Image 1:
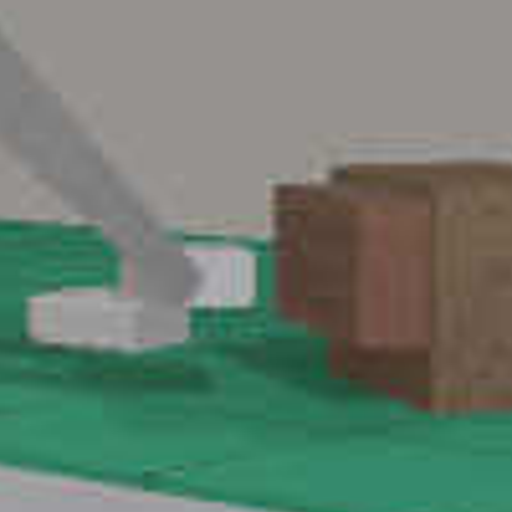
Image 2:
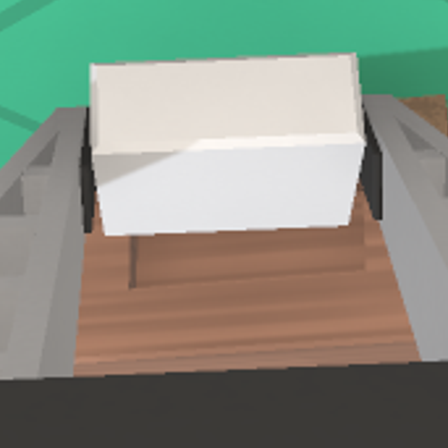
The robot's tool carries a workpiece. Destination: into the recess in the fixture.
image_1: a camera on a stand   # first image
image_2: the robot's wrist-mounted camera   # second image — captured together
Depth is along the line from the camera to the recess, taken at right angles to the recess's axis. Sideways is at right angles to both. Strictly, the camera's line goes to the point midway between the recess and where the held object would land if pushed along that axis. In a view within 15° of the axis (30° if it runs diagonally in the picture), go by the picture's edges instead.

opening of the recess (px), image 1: (310, 271)
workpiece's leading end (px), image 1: (246, 274)
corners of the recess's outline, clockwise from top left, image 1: (285, 233), (337, 247), (336, 312), (284, 294)
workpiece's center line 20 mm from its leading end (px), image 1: (136, 274)
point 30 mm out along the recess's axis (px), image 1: (151, 277)
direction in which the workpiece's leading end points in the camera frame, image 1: [1.00, 0.00, -0.01]
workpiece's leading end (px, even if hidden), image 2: (223, 191)
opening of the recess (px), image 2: (245, 234)
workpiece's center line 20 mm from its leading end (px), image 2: (225, 107)
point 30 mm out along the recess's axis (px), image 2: (188, 117)
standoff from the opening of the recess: 12.1 mm
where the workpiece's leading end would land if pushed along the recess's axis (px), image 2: (244, 233)
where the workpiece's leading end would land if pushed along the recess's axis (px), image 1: (310, 272)

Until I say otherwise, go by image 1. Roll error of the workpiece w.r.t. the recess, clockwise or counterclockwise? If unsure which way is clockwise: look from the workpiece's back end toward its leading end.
counterclockwise

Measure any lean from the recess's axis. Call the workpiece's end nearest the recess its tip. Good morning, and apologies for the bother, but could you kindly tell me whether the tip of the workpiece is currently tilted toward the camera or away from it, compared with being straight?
Toward

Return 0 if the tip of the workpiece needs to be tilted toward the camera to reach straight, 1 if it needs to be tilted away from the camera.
1

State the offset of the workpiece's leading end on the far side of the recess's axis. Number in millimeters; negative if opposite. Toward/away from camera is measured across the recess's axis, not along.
0.0

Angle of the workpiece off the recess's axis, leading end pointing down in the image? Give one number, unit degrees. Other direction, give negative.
2.1

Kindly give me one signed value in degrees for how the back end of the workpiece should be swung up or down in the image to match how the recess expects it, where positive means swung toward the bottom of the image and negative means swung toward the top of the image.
+2.1°
